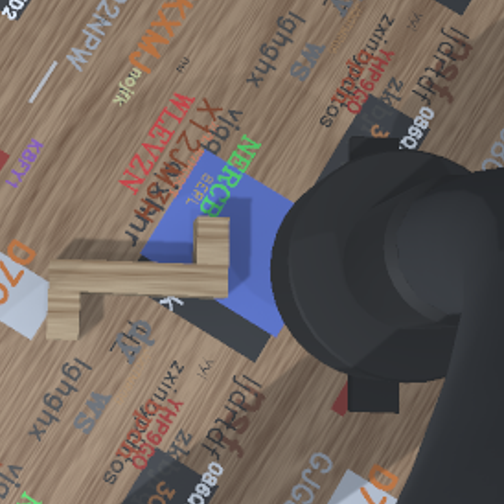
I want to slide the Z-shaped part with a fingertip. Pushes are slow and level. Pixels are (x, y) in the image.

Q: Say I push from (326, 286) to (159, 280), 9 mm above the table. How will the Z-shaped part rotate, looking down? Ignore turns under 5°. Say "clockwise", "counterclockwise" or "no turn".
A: no turn
